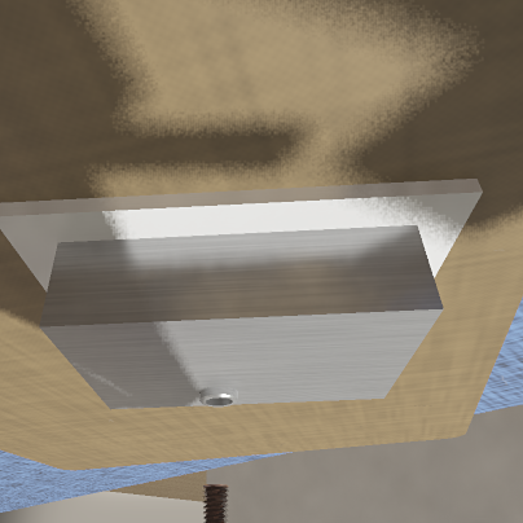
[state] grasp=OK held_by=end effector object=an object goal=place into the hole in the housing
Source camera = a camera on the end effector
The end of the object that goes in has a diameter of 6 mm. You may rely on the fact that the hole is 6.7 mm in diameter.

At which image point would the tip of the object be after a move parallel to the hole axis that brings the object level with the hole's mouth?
(215,401)
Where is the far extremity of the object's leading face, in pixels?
(215,486)
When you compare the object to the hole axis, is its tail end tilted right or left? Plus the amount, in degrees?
left, 2.0°
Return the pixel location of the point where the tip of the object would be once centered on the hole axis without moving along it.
(219,485)
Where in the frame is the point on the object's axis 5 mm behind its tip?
(215,511)
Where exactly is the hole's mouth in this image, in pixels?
(219,401)
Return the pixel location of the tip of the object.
(215,485)
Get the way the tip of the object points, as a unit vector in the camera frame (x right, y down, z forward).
[0.01, -0.83, 0.56]
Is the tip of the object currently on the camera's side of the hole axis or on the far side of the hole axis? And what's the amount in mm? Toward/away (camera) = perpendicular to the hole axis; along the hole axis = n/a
0 mm
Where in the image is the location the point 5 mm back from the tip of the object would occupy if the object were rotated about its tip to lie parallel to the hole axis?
(216,511)
